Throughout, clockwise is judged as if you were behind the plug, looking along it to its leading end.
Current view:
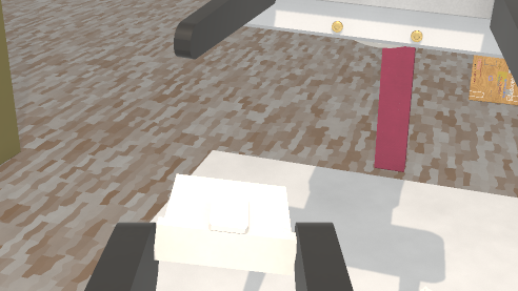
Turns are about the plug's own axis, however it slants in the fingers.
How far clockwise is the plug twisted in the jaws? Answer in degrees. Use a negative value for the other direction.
7.4

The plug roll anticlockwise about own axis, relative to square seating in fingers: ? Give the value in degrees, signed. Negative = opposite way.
-7.4
